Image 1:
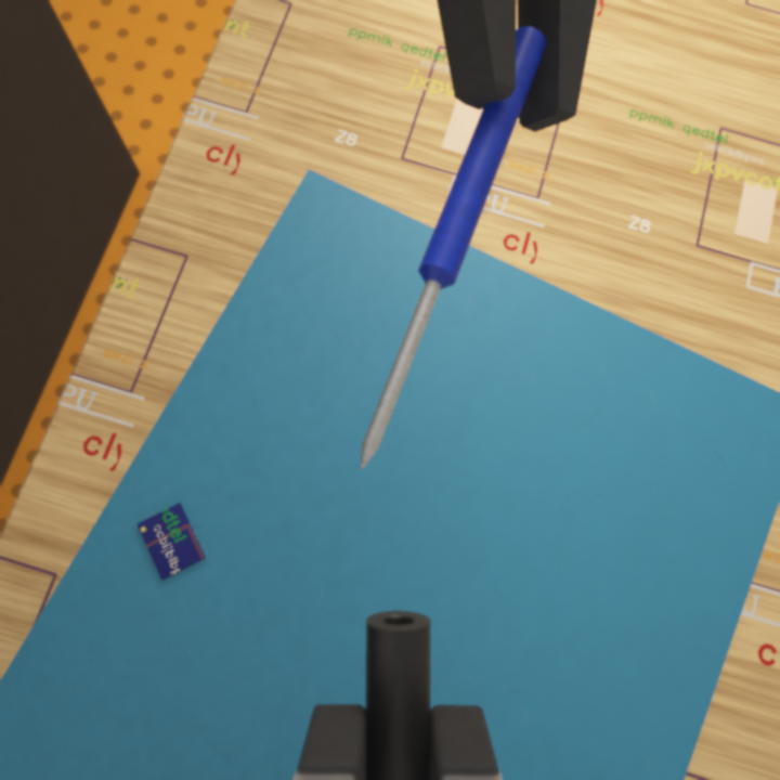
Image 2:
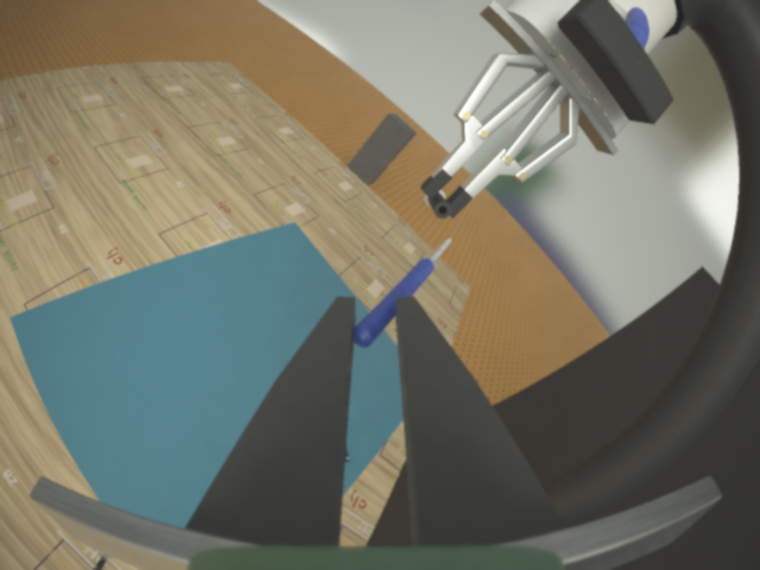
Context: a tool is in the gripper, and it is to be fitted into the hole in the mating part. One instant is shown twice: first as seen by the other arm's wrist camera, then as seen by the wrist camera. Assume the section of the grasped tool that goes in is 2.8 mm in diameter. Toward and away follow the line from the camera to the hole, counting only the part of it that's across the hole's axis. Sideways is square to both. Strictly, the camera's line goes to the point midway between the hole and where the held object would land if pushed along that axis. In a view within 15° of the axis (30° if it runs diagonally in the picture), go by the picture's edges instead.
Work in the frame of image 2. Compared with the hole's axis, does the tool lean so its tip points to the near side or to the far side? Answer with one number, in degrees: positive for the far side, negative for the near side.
15
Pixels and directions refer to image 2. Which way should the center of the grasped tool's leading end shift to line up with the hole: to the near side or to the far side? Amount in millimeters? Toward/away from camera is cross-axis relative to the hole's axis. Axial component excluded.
near side, 8 mm
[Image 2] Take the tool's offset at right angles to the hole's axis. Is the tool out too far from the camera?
Yes
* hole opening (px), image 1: (398, 620)
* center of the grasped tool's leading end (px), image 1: (361, 468)
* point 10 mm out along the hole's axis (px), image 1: (398, 556)
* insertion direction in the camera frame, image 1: [0.00, 1.00, -0.02]
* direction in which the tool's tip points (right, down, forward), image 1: [-0.35, 0.89, -0.30]
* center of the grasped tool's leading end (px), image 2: (450, 238)
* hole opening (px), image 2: (442, 210)
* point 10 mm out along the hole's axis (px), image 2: (445, 215)
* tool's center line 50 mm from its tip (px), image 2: (416, 276)
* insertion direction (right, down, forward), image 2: [0.00, -0.45, 0.89]
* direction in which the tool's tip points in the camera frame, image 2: [0.45, -0.40, 0.80]
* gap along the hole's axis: 23 mm
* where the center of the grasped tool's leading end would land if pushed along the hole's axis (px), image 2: (443, 224)
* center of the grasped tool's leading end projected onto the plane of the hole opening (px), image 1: (360, 608)
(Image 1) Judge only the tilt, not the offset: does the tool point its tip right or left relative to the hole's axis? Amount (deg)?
left, 20°
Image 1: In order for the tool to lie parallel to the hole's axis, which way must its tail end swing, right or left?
left
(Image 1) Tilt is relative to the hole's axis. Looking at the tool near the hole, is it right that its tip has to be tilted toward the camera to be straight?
No
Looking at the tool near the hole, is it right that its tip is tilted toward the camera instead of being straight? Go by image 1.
Yes
